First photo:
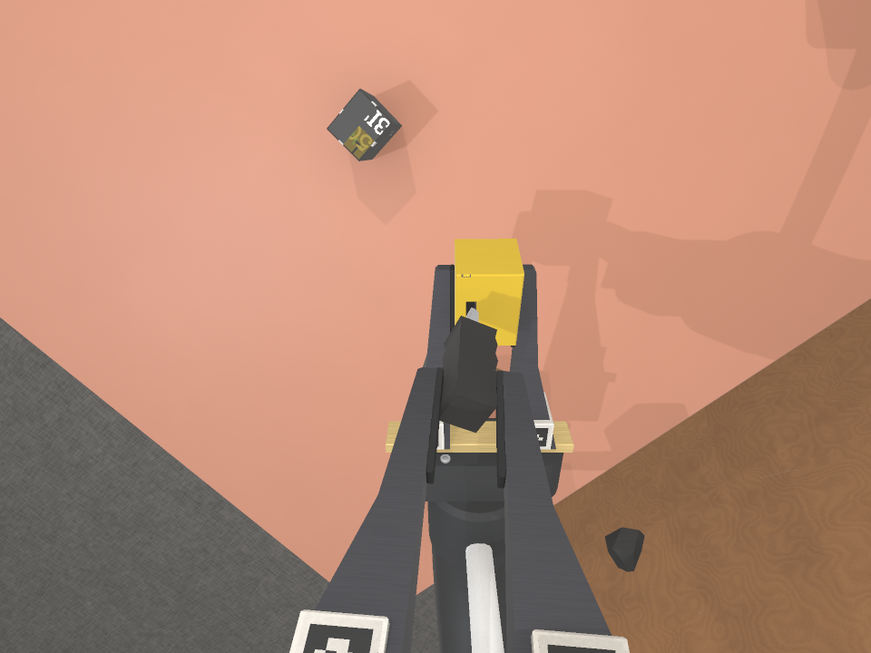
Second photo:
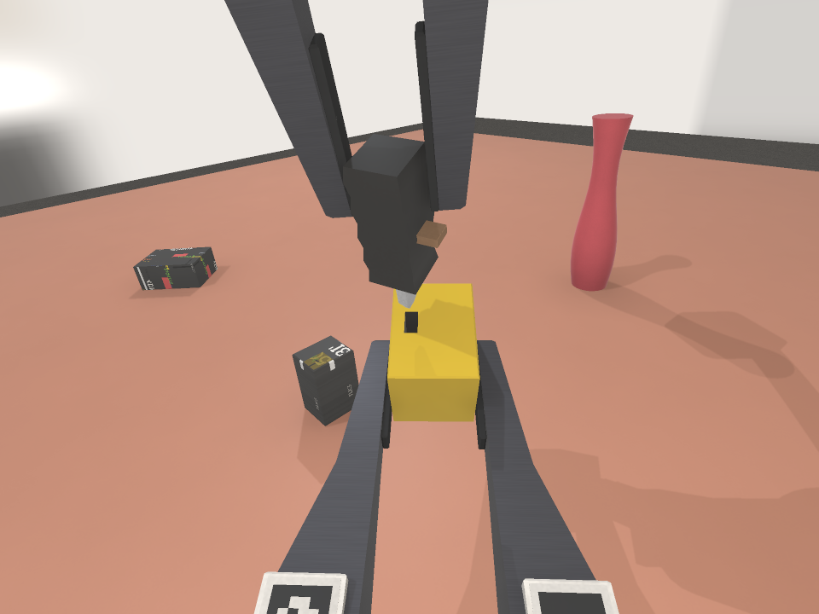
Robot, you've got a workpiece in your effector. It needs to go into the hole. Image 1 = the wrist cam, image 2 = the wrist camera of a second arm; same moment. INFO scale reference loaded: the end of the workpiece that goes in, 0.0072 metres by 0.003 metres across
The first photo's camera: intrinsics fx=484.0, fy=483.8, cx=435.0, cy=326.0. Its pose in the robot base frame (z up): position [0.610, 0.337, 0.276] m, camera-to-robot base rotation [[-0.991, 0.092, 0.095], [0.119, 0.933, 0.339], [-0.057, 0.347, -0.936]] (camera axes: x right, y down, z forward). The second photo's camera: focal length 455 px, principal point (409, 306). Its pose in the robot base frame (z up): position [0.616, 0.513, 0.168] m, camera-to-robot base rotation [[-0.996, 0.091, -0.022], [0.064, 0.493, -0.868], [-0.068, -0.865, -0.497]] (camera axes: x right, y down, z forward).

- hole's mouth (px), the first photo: (471, 309)
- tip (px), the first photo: (471, 311)
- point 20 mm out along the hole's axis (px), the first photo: (473, 344)
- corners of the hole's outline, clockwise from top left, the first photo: (466, 301), (476, 301), (475, 317), (465, 317)
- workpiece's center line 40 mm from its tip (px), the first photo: (467, 389)
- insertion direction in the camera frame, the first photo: [0.01, -0.64, 0.76]
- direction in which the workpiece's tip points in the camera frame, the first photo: [0.08, -0.65, 0.76]
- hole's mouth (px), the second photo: (411, 322)
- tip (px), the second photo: (410, 304)
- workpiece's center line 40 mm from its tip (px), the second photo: (390, 192)
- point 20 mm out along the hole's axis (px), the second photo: (408, 275)
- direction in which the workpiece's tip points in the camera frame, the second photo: [0.11, 0.64, 0.76]
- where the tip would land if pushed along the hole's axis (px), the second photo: (410, 314)
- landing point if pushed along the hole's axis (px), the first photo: (470, 303)
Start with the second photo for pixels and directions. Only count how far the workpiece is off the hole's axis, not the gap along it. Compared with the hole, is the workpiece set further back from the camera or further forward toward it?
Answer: Further back
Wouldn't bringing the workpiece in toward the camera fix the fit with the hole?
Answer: Yes
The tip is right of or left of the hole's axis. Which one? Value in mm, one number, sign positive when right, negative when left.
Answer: 0.0
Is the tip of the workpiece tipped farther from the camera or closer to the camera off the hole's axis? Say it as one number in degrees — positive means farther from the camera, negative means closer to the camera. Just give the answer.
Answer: 0
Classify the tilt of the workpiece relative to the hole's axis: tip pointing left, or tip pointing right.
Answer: right
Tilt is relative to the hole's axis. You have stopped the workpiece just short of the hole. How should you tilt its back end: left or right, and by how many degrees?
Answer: Right, 4°
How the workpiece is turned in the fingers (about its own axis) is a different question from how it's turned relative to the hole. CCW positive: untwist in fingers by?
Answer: +24°
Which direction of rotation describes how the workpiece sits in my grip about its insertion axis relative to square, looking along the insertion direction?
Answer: Clockwise
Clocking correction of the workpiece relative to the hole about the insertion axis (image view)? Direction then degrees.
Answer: CCW 24 deg
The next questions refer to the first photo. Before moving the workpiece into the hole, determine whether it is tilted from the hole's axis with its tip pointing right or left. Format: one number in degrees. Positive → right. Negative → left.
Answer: 4
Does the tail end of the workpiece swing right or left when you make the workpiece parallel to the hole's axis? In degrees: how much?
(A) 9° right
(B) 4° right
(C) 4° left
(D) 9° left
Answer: B
